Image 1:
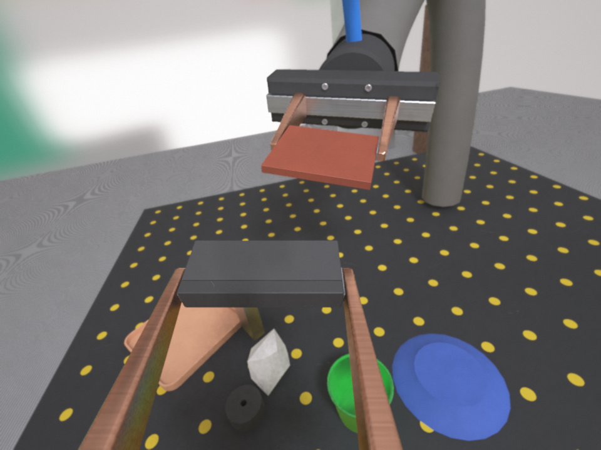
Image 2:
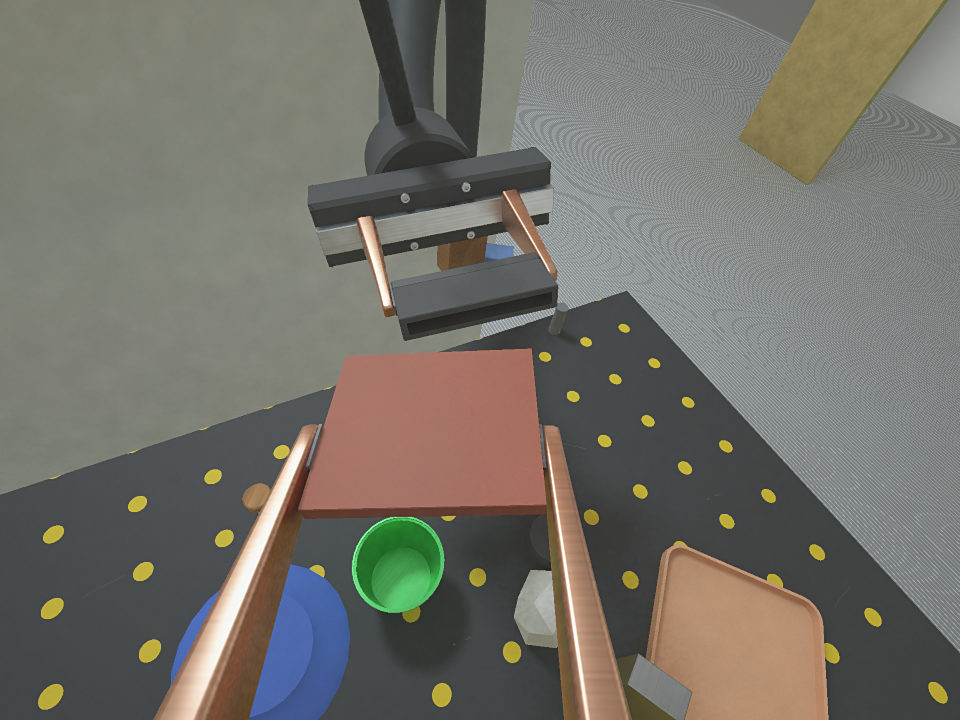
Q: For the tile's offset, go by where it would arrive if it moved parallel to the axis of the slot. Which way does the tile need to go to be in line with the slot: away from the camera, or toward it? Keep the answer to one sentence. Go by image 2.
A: It needs to go away from the camera.

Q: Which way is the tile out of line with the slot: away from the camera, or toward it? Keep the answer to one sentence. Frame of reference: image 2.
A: It is out of line toward the camera.

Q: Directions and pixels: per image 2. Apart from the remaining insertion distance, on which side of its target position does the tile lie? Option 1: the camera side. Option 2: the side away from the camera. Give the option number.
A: 1

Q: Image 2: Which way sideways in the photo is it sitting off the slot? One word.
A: left

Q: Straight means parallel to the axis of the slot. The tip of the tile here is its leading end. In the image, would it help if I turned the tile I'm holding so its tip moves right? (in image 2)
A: No

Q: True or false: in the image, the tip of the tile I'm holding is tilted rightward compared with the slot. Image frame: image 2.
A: True

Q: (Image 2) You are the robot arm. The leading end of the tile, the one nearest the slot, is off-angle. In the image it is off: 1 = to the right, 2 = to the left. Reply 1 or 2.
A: 1

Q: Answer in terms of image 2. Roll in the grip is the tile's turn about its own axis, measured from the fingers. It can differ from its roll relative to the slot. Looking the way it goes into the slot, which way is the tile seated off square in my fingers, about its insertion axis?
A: Counterclockwise
